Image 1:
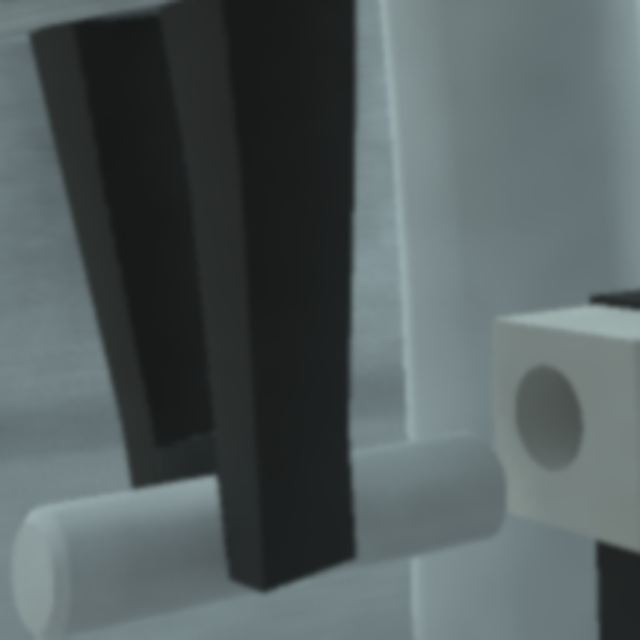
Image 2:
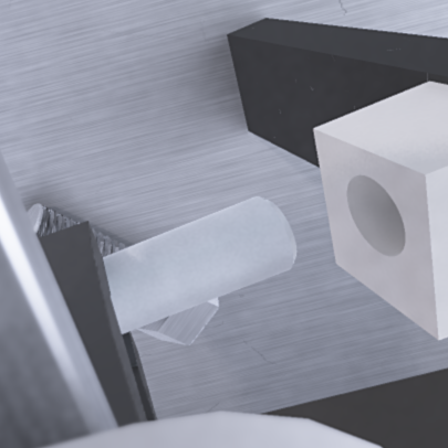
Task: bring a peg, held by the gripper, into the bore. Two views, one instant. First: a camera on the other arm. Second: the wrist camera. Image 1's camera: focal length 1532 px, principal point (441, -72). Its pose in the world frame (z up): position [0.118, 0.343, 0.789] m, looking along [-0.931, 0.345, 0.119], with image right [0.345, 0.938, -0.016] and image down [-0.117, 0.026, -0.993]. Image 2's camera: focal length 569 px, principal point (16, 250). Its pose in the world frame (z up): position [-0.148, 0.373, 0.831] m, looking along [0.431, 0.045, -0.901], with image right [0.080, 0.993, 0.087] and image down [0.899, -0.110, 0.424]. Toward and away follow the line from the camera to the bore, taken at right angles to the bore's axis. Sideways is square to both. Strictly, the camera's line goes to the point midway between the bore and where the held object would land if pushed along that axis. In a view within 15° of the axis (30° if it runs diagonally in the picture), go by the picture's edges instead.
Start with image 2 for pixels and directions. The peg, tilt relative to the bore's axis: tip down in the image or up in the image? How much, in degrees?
0°

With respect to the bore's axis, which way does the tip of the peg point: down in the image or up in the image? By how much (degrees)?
0°

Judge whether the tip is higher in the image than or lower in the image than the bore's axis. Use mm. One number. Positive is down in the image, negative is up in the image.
-3.9

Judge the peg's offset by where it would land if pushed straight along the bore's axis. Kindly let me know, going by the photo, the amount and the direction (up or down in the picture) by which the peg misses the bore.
Up, 3.9 mm

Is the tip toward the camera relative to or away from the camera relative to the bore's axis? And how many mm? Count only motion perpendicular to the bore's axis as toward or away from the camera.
Away, 6.6 mm

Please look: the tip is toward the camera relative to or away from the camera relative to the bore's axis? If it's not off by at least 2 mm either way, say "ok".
Away

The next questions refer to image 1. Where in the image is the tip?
(481, 484)

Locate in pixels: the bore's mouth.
(548, 417)

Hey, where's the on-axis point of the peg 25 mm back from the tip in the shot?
(340, 513)

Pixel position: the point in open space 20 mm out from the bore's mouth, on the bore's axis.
(445, 436)

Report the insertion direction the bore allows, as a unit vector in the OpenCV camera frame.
[0.79, 0.06, 0.61]

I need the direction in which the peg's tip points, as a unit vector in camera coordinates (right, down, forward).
[0.79, 0.06, 0.61]

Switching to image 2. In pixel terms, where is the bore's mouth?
(374, 215)

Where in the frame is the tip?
(278, 230)

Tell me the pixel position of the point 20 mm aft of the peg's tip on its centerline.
(180, 268)

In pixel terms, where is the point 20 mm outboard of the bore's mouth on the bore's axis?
(266, 257)

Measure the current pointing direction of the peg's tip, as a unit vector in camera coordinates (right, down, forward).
[0.92, -0.38, -0.09]

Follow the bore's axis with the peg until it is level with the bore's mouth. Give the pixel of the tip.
(348, 203)

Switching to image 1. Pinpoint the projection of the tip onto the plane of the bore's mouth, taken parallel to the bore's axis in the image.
(551, 469)
